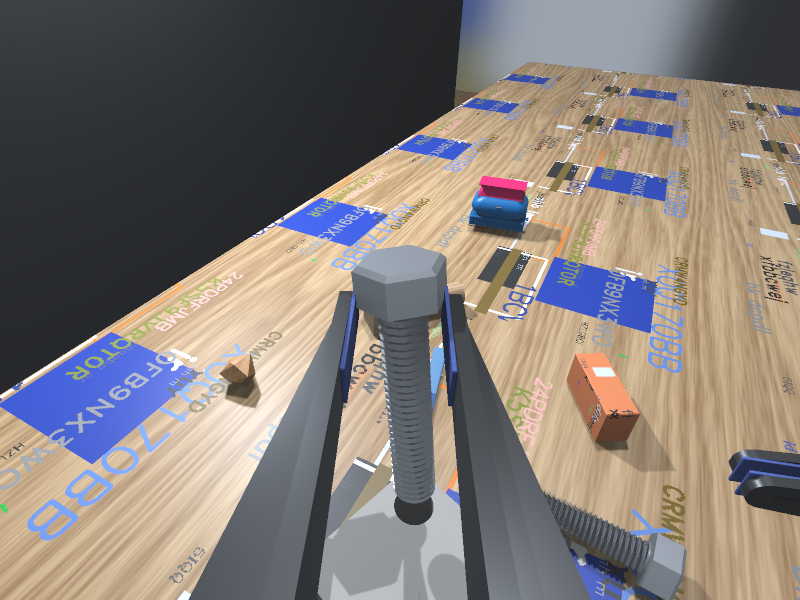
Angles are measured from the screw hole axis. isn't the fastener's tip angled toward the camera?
yes
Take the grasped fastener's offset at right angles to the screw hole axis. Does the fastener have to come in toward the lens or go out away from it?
out
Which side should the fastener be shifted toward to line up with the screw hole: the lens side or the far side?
the far side
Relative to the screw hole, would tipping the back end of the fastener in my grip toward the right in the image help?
Yes
